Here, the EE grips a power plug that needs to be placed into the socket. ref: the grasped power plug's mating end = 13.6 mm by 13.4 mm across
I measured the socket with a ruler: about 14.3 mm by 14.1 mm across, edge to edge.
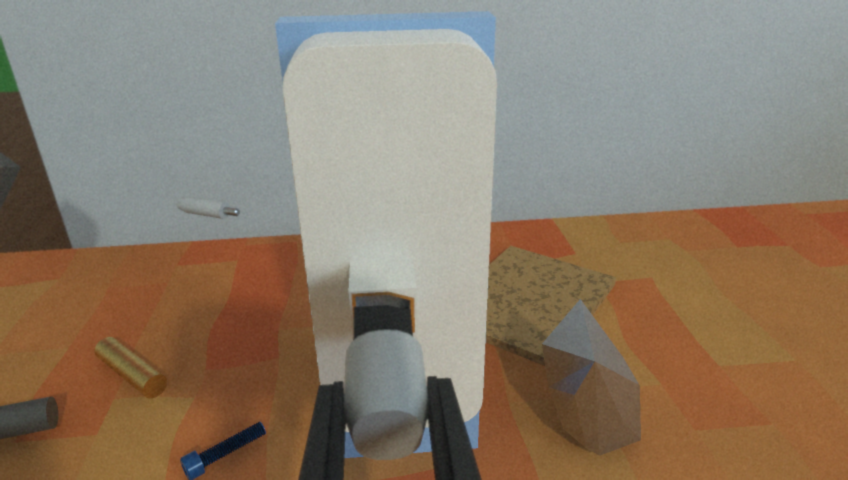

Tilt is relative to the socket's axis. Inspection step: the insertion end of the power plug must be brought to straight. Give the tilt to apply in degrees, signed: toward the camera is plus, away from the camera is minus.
-7°

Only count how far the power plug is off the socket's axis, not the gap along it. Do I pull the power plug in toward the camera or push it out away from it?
Push it out away from the camera, 5.5 mm.

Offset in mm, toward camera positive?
5.5 mm

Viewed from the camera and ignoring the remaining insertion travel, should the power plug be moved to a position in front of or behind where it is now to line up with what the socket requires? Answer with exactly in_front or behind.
behind
